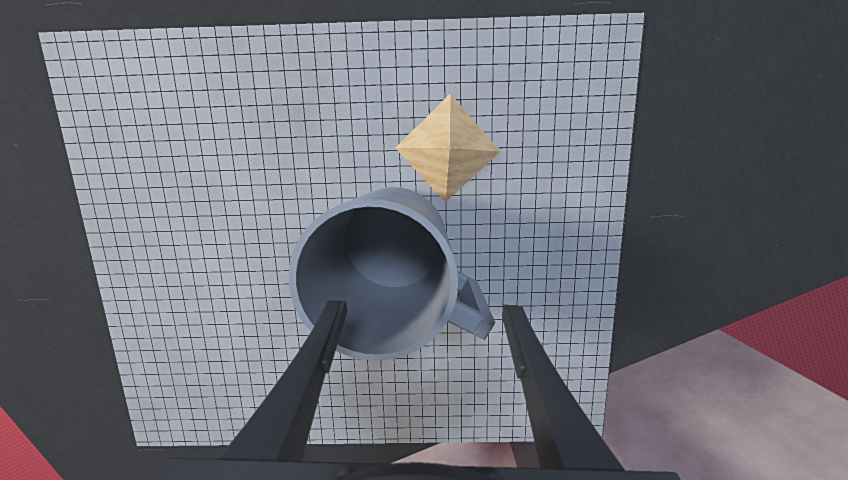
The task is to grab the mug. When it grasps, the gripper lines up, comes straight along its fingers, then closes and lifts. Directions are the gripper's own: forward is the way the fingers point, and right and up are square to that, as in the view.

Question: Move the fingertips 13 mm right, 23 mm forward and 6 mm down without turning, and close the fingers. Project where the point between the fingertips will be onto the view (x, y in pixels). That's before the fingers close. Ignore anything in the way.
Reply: (450, 284)

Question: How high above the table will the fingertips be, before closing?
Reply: 97 mm

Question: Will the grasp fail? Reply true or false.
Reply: false
